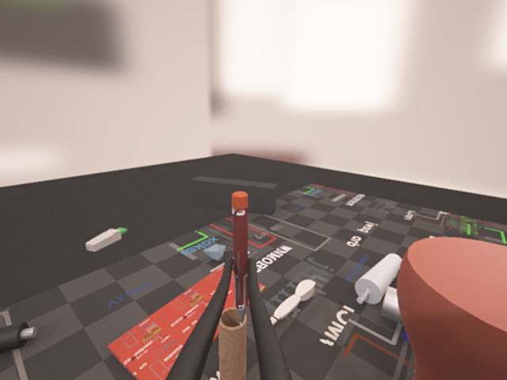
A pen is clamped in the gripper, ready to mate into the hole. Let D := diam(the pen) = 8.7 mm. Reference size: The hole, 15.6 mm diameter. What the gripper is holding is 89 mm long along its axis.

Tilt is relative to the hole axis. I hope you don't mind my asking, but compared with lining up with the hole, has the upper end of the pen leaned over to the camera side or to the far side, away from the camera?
Far side
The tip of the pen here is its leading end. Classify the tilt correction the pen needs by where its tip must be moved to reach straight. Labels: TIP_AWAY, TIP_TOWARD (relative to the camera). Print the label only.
TIP_AWAY
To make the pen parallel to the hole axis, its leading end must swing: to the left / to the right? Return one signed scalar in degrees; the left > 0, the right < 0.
1
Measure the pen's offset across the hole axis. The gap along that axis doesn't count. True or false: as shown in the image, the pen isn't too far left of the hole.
True
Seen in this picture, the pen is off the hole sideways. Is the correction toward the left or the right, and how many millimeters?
Toward the left, 6.0 mm
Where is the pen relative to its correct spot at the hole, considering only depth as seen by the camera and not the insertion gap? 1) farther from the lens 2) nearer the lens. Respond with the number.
2
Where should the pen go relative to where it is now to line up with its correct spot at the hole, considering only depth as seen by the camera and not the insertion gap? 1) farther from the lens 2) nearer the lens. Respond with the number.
1
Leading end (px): (241, 326)
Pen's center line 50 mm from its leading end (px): (240, 256)
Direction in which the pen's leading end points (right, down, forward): [0.00, 0.97, 0.25]
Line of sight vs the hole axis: 45°
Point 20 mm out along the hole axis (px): (232, 293)
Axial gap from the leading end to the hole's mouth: 1.2 mm
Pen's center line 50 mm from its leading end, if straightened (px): (242, 259)
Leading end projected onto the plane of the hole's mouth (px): (241, 328)
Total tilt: 3°
